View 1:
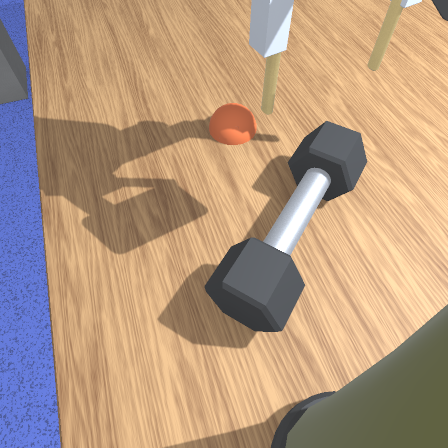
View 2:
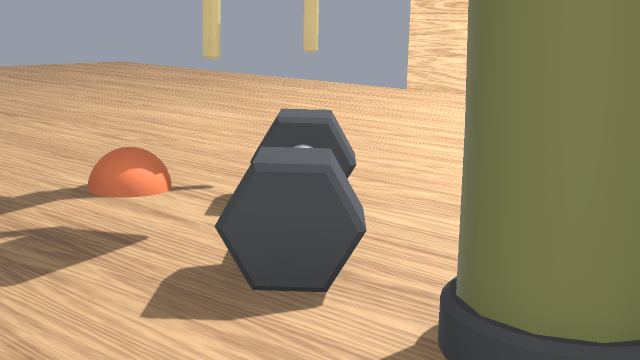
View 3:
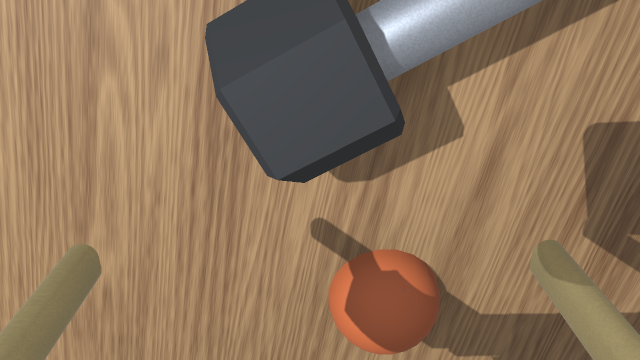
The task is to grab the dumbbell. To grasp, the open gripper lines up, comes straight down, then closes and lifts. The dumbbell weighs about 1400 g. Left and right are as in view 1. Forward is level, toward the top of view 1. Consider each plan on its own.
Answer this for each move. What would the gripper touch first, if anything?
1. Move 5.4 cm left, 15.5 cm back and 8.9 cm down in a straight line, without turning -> The dumbbell
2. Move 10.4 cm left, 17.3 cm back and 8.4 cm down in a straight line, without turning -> The dumbbell
